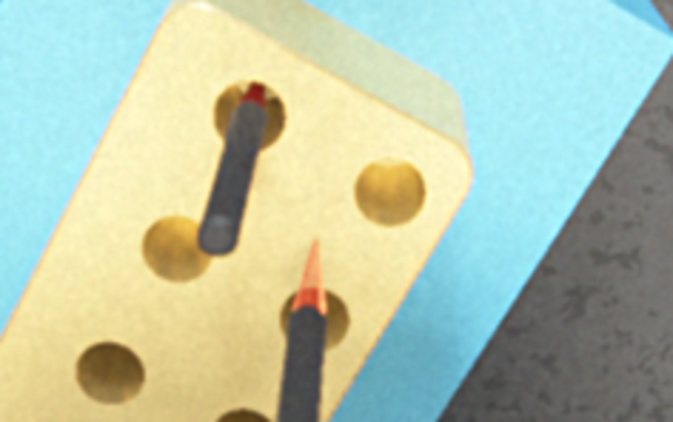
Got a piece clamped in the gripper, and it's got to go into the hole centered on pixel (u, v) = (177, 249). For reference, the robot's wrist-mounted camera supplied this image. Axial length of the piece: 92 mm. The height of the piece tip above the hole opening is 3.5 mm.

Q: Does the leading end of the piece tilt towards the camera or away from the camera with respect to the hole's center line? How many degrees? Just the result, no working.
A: 0°
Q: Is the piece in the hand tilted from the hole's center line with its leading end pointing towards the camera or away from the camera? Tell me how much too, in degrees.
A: 0°
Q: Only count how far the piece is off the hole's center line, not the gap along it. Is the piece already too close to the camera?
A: Yes
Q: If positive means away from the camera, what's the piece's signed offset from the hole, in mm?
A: -8 mm
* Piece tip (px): [316, 240]
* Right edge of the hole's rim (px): [213, 257]
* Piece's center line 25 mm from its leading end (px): [310, 297]
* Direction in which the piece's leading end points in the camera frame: [0.00, -0.42, 0.91]
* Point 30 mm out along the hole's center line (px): [155, 318]
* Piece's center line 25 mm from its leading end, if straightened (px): [310, 297]
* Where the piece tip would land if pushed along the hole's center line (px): [316, 233]
